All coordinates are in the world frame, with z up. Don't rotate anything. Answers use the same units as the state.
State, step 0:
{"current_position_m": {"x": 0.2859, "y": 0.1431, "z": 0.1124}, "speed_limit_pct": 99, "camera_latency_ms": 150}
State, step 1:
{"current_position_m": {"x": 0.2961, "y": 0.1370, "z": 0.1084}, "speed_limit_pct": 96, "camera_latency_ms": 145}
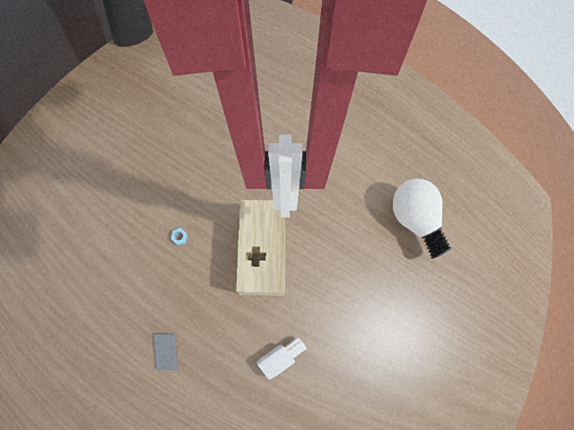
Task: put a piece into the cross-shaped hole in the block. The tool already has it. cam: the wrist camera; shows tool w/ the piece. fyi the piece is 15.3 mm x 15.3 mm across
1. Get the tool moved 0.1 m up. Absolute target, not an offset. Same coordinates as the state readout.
{"x": 0.2961, "y": 0.1370, "z": 0.2084}

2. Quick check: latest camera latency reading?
145 ms

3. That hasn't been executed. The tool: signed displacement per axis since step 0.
{"x": 0.0102, "y": -0.0061, "z": -0.0040}
